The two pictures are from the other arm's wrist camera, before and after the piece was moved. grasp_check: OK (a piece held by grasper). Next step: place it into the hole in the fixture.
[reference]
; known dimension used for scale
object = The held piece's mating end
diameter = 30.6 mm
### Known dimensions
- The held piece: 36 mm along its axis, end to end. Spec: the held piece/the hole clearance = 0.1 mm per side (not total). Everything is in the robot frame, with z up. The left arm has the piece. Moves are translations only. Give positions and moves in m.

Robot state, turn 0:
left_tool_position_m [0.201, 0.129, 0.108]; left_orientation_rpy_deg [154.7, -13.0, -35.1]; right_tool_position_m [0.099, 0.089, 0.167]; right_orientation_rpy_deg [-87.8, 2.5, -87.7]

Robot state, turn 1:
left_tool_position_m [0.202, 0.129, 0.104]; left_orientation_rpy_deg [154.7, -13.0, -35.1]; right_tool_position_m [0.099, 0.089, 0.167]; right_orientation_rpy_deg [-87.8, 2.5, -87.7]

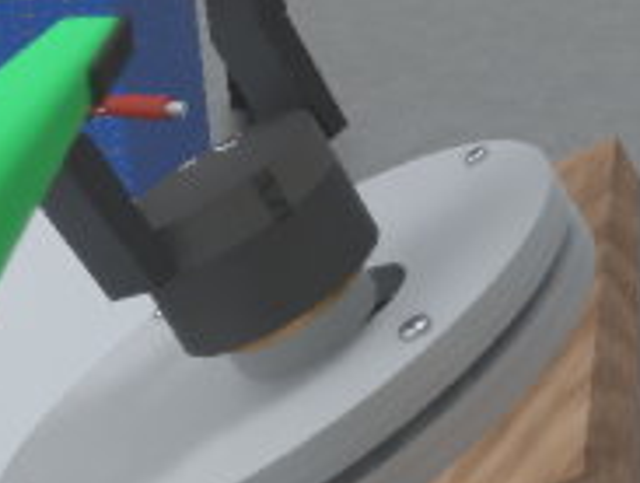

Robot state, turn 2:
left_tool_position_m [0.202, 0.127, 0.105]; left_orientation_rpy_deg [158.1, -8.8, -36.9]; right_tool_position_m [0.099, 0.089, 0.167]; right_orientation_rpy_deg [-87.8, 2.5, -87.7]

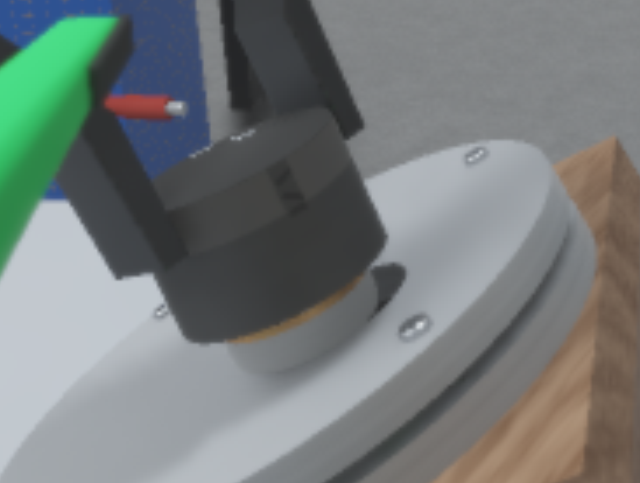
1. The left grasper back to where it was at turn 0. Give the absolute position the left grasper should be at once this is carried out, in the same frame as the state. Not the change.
[0.201, 0.129, 0.108]
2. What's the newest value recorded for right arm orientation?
[-87.8, 2.5, -87.7]
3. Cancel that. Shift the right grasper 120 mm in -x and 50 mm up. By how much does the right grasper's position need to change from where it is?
[-0.120, 0.000, 0.050]
